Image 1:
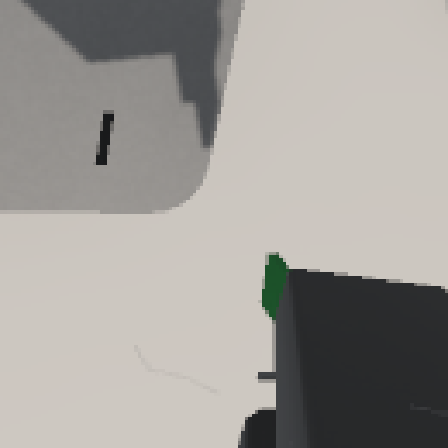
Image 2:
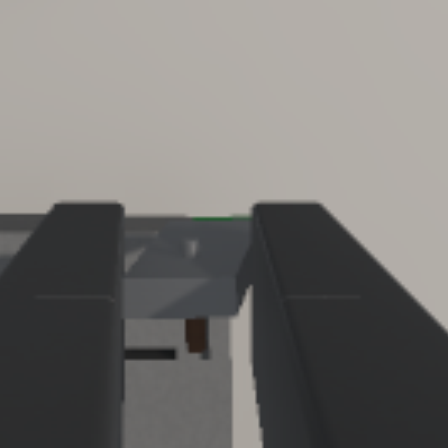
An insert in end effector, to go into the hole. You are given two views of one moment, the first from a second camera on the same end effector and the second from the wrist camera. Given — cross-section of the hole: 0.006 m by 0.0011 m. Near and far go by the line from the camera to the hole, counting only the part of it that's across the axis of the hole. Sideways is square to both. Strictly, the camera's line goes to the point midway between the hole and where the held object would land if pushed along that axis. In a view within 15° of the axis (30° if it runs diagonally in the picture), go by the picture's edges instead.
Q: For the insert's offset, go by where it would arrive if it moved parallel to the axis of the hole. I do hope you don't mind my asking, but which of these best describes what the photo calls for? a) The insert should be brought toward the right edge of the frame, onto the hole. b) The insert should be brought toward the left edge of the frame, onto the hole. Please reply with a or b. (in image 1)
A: b
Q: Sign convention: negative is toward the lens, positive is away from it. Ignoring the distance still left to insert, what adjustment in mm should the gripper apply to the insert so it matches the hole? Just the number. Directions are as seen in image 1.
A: -15
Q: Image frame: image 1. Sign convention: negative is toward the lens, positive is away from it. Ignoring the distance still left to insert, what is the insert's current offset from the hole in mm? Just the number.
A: 15
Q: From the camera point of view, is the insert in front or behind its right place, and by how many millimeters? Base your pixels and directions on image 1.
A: Behind, 15 mm
